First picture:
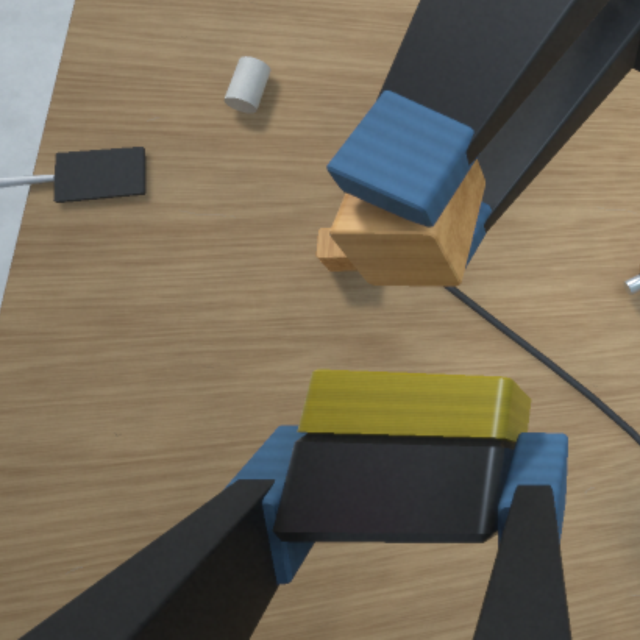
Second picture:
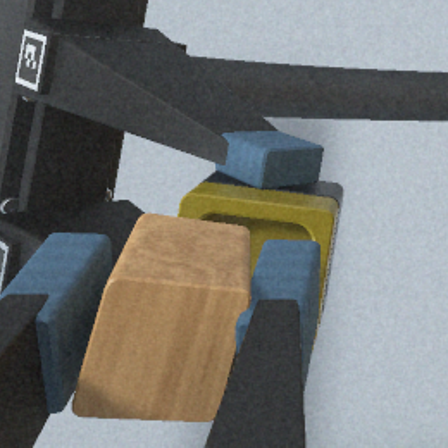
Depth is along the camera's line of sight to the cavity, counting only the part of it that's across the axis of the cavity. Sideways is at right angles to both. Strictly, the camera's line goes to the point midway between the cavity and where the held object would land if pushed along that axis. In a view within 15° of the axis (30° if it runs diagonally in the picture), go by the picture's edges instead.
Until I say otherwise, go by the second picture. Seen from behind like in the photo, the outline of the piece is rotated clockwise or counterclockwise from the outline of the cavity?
clockwise
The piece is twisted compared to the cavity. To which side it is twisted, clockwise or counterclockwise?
Clockwise
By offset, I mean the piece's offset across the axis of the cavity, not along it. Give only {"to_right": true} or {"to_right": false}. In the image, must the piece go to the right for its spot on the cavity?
{"to_right": true}
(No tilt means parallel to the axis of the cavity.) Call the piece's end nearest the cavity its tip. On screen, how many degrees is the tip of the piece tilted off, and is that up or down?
2°, up
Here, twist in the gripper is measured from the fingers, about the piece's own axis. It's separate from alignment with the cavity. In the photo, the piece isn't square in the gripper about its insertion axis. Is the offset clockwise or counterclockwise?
Clockwise
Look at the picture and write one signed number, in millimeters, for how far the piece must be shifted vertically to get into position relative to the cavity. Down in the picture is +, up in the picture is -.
+9 mm
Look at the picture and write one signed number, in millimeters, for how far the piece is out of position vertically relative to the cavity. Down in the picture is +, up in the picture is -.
-9 mm
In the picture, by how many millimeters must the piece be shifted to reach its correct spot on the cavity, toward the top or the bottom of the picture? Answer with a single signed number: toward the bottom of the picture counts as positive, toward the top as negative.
+9 mm
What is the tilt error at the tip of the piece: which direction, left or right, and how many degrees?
Left, 13°
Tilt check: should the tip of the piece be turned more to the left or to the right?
right
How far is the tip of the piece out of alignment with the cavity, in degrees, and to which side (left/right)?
13 degrees, left
